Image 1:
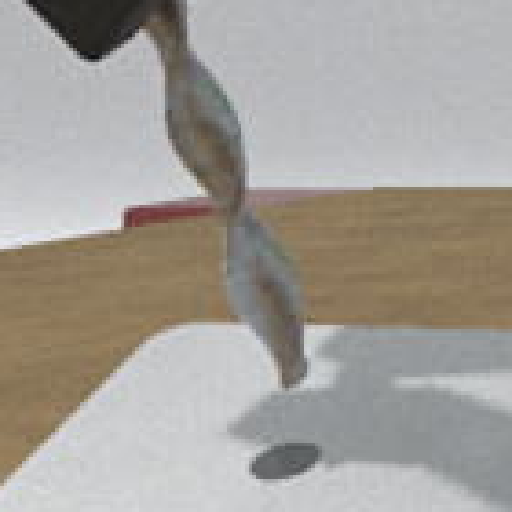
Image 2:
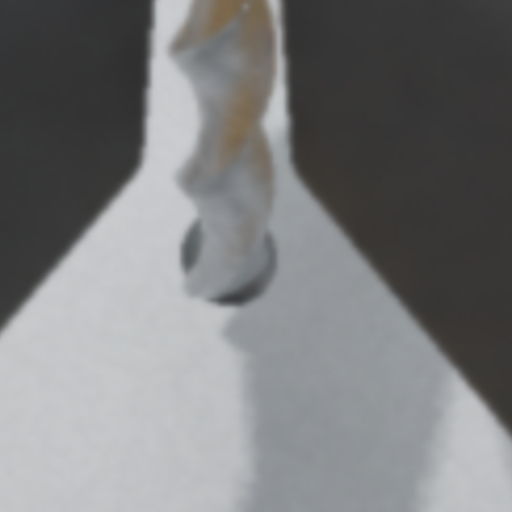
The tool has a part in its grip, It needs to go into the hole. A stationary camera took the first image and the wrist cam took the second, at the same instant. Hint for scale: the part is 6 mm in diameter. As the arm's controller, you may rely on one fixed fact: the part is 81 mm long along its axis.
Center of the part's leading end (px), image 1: (294, 373)
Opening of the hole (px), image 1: (285, 460)
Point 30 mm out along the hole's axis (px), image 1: (206, 162)
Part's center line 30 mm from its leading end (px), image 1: (179, 65)
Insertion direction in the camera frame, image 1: [0.15, 0.89, 0.43]
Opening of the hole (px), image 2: (228, 256)
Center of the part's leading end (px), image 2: (225, 271)
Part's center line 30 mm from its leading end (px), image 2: (220, 31)
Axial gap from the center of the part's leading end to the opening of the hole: 9.6 mm
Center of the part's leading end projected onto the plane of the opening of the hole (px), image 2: (224, 314)
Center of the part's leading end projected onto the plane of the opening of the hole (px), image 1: (318, 466)
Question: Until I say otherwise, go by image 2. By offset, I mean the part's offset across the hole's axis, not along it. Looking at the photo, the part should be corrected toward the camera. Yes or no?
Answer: No
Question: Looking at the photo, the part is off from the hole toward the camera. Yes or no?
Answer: Yes
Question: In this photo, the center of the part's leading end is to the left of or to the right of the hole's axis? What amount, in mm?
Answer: Left, 0.2 mm
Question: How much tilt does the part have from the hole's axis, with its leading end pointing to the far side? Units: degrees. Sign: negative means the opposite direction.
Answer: -6.6
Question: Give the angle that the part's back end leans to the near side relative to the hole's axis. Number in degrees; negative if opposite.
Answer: -6.6
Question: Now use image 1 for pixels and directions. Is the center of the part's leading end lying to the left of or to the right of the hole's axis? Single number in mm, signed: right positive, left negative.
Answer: +2.7
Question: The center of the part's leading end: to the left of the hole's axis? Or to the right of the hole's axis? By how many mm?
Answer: Right, 2.7 mm
